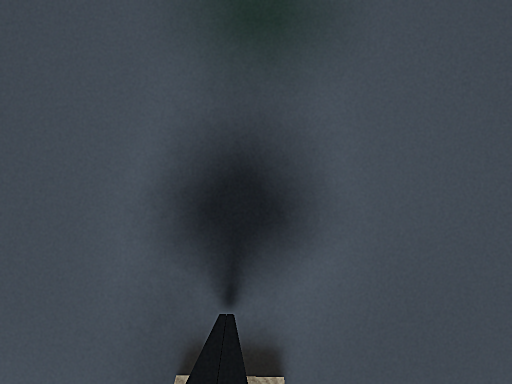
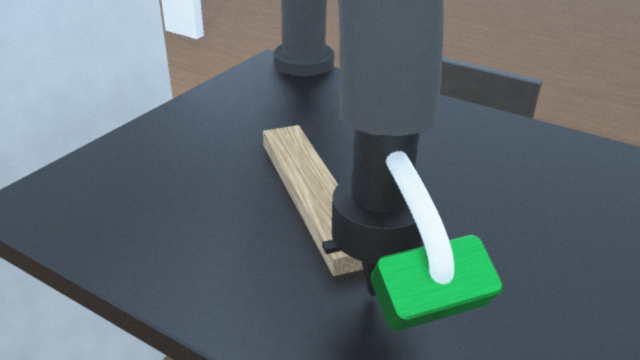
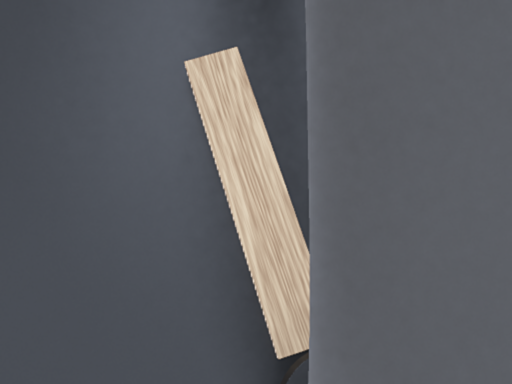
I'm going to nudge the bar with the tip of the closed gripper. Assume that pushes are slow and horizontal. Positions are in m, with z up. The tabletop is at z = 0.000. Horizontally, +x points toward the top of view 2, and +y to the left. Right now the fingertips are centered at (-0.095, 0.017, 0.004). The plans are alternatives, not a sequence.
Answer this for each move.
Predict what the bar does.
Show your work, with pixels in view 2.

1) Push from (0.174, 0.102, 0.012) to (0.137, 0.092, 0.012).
Center of mass: (313, 189)
Path: (284, 124) to (291, 139)
The line of the push goes through the center of mass.
That leaves almost no lever to turn it.
Answer: It slides along with almost no turn.

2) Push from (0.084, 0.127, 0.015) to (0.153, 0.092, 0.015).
Center of mass: (313, 189)
Path: (256, 163) to (291, 131)
Looking along the push, its line passes 0.072 m left of the center of mass.
Pushing on the left turns it clockwise.
Answer: It slides, and turns clockwise by about 15° (seen from above).

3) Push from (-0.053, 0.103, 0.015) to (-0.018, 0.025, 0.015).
Center of mass: (313, 189)
Path: (269, 248) to (358, 224)
Looking along the push, its line passes 0.074 m right of the center of mass.
Pushing on the right turns it counterclockwise.
Answer: It slides, and turns counterclockwise by about 20° (seen from above).
